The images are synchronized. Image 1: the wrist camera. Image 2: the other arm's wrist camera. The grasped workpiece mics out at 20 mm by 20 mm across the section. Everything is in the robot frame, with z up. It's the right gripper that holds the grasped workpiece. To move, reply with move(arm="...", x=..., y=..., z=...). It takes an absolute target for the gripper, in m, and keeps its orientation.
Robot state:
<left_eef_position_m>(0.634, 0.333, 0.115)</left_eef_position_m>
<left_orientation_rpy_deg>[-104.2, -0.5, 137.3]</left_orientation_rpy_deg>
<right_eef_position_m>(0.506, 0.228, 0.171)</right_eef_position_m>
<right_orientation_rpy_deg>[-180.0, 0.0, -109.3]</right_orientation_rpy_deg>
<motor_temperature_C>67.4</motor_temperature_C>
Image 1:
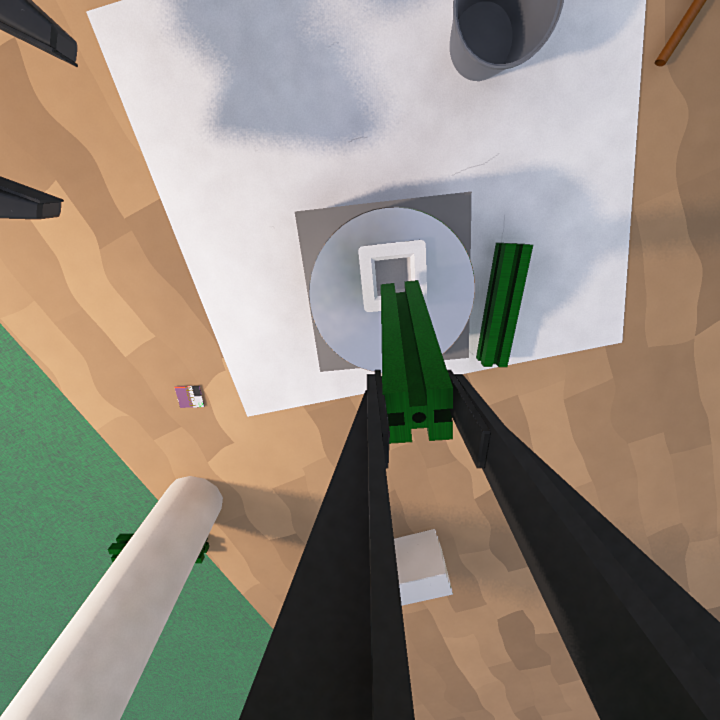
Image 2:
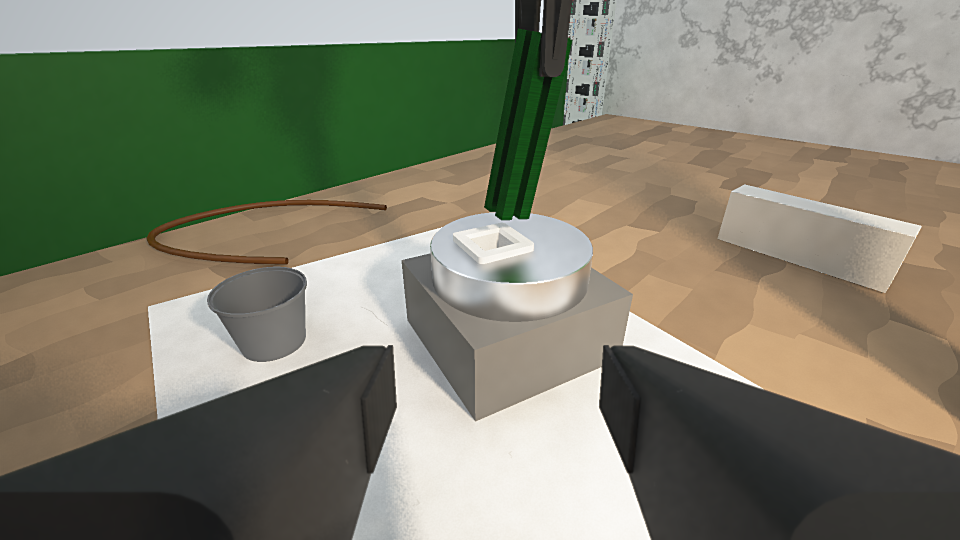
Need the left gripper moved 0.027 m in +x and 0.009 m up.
move(arm="left", x=0.661, y=0.333, z=0.124)

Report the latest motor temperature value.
67.4 C
